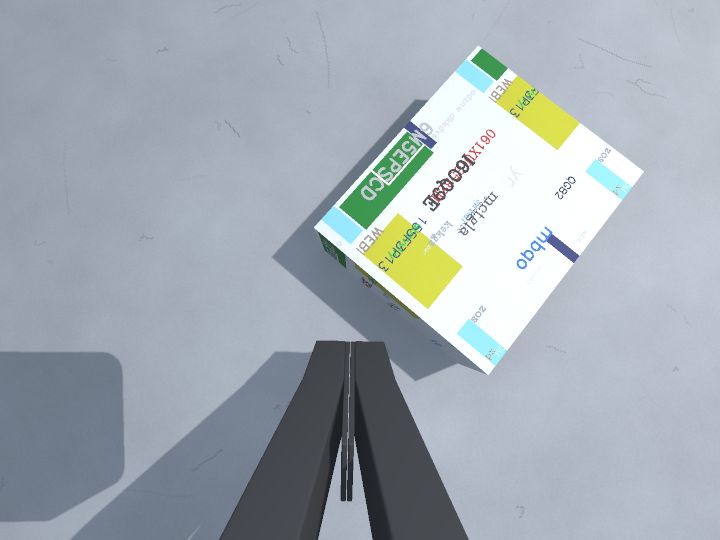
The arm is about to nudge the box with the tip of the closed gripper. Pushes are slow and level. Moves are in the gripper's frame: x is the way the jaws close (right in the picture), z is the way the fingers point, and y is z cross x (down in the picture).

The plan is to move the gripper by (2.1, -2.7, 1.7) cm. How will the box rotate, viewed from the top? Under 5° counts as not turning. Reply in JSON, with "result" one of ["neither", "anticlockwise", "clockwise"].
{"result": "neither"}
